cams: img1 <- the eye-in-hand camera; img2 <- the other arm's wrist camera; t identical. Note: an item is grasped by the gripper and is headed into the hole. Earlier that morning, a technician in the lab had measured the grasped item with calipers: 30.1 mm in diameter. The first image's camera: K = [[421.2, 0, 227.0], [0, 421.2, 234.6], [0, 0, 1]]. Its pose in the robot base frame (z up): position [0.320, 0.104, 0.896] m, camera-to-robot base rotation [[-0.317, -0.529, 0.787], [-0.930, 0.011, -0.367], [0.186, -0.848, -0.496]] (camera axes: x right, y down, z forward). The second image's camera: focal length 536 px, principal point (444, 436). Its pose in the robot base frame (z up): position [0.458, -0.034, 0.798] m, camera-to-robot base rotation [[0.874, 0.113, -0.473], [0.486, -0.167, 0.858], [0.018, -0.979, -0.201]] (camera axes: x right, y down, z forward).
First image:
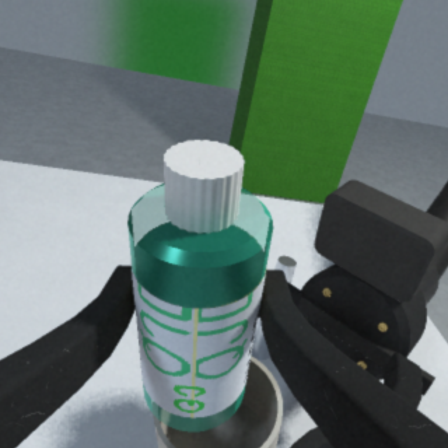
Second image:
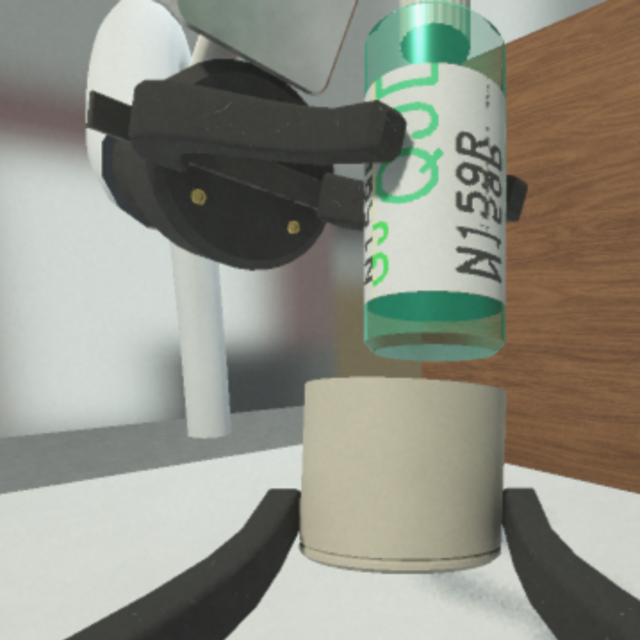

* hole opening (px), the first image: (218, 401)
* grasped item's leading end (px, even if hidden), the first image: (194, 385)
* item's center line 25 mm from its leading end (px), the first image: (196, 333)
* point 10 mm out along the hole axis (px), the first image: (218, 383)
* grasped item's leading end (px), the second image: (434, 353)
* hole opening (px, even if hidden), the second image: (407, 390)
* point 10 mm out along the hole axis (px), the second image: (408, 341)
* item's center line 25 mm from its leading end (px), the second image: (435, 237)
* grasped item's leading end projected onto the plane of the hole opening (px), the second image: (433, 393)
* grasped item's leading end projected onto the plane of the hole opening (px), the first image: (195, 400)

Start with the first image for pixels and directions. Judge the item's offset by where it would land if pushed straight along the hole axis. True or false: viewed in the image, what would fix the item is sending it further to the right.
True

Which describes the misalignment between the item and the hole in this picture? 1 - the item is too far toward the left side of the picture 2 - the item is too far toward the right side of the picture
1

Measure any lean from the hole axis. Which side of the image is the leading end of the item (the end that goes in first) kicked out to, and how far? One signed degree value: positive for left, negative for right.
2.6°

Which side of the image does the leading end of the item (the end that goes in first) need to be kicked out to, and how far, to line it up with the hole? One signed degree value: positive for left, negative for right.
-2.6°
